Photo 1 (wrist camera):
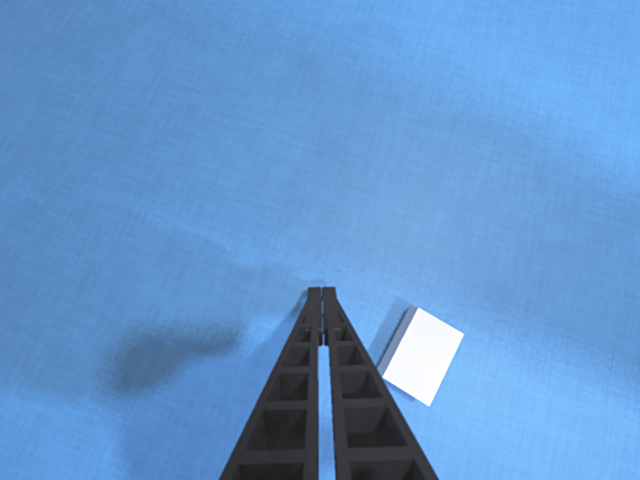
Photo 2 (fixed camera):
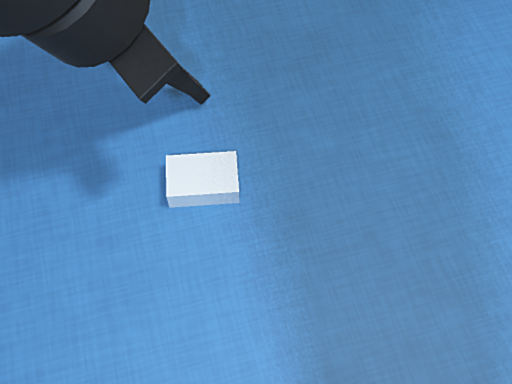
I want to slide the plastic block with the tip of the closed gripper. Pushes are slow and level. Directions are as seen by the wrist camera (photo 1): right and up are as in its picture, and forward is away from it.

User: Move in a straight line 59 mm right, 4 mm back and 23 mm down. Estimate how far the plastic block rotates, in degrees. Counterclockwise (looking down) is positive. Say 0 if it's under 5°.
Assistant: -46
